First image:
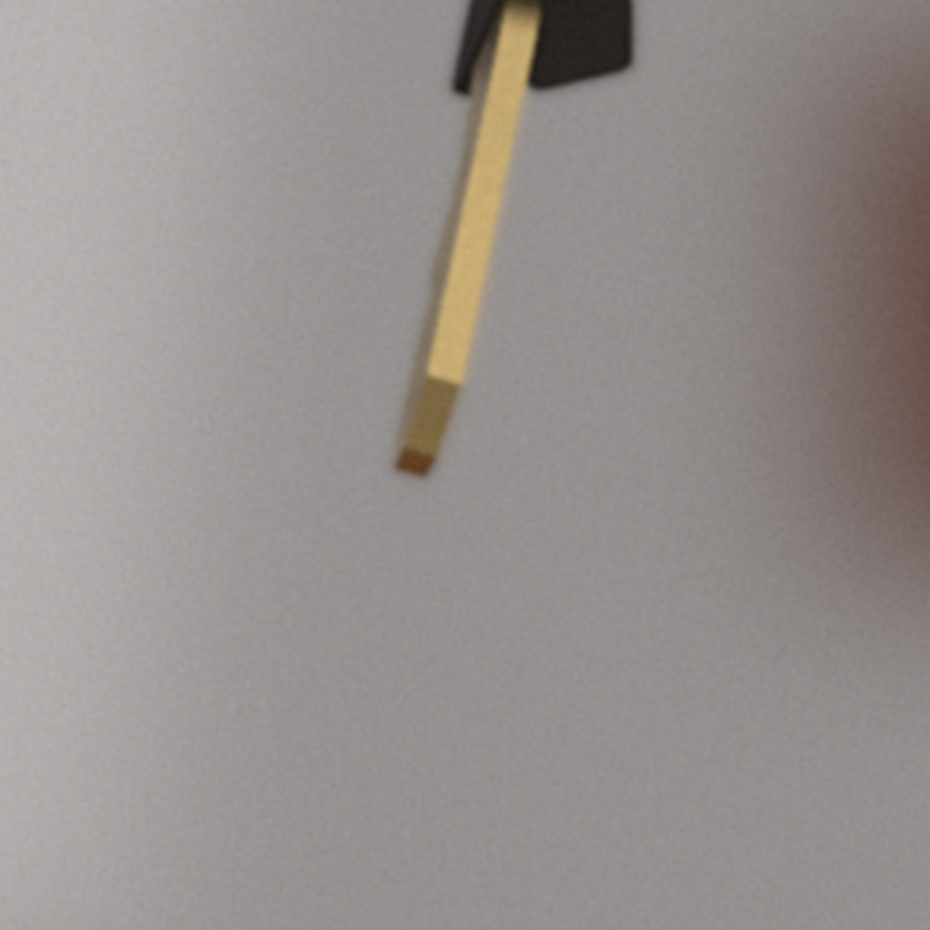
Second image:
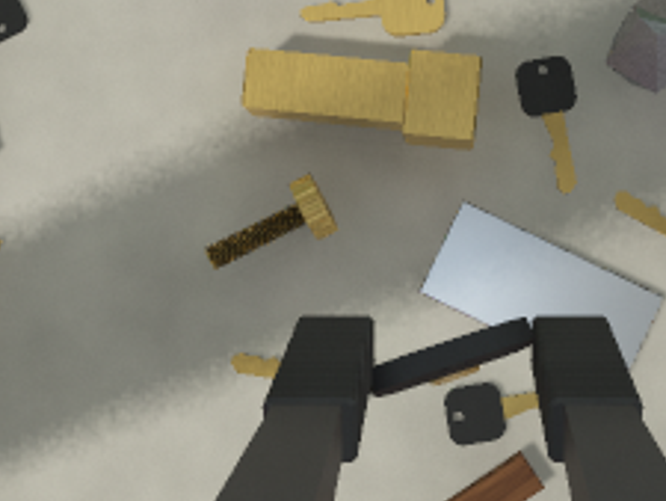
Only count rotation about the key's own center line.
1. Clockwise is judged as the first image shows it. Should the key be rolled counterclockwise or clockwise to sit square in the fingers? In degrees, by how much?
counterclockwise, 18.3 degrees
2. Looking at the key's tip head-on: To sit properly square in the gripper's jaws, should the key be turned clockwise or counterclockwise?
counterclockwise
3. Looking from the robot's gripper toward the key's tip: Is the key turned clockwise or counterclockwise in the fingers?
counterclockwise
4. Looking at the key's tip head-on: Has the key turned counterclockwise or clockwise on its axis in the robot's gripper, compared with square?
clockwise
